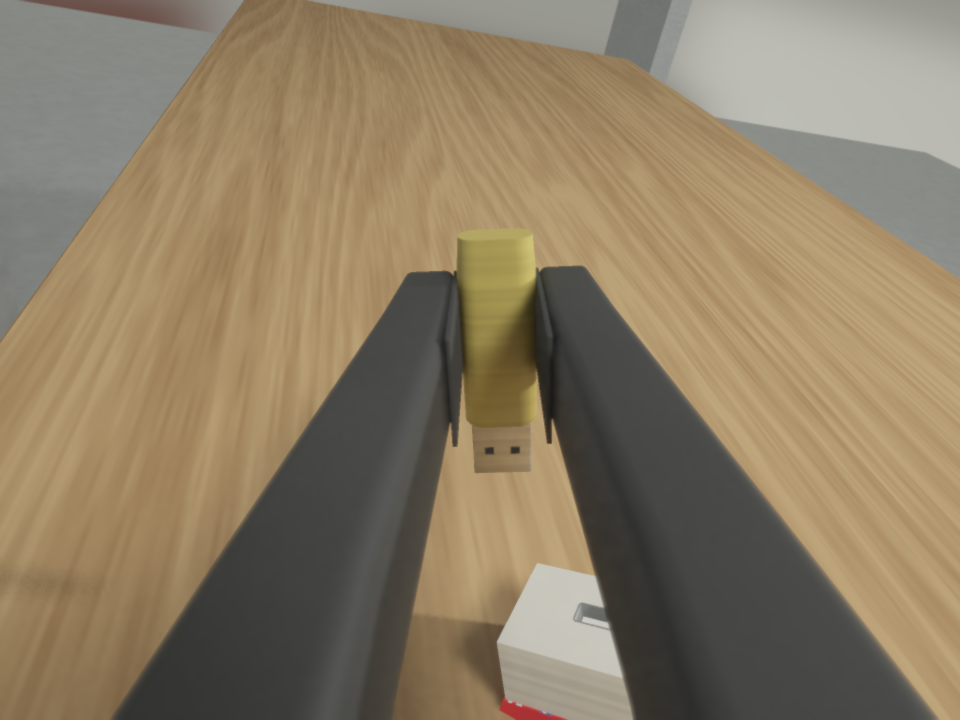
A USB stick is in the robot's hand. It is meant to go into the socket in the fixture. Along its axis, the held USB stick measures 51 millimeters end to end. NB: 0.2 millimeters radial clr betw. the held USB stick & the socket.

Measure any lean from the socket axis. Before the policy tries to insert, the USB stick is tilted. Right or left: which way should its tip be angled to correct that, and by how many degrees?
Right, 4 degrees
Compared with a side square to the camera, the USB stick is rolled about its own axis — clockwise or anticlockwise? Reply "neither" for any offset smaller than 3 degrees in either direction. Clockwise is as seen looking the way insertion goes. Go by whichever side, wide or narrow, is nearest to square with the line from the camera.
neither
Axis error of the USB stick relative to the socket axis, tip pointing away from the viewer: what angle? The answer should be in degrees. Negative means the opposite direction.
0
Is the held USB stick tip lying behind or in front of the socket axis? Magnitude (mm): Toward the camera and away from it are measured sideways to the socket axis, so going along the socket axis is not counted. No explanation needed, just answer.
Behind, 13.5 mm
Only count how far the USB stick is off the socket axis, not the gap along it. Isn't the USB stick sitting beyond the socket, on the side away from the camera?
Yes
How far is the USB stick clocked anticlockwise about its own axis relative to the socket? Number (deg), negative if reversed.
24
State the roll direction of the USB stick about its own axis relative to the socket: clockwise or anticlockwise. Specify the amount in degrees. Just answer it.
Anticlockwise, 24 degrees
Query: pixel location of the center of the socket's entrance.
x=605, y=618
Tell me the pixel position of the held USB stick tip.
x=502, y=466
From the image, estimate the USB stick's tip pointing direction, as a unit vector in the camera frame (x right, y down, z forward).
[0.04, 0.89, 0.44]
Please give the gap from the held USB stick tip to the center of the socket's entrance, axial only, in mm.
31.3 mm
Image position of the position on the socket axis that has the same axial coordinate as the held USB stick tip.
x=599, y=500
